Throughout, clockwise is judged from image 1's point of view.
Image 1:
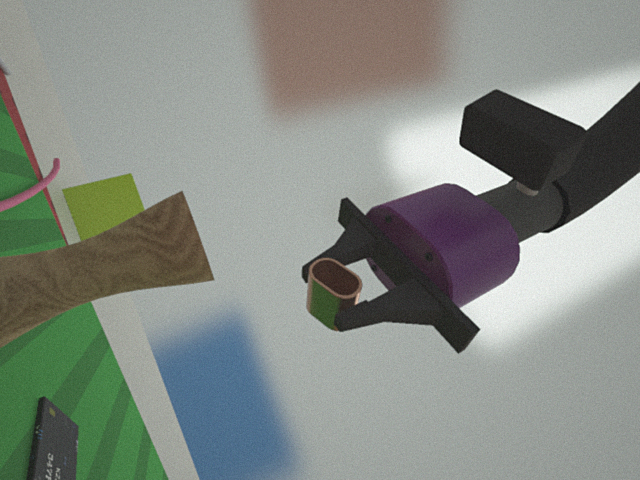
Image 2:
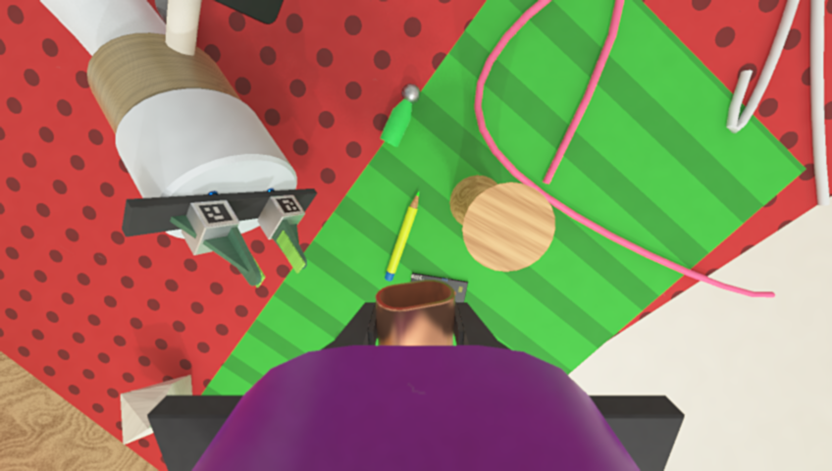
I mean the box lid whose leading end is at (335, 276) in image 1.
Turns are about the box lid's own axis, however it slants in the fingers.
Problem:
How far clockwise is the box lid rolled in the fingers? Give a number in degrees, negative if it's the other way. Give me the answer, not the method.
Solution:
-19
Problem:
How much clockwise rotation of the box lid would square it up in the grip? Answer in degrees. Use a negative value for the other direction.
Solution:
19
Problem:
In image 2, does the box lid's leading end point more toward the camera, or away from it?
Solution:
Toward
